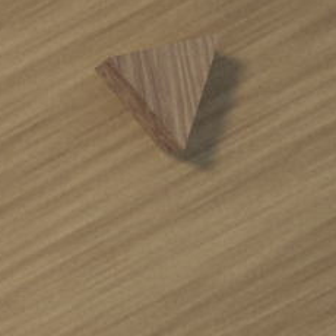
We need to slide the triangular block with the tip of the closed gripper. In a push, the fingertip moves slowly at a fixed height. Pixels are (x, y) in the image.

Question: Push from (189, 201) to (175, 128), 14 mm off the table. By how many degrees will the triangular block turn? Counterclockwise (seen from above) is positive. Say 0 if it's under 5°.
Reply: 0
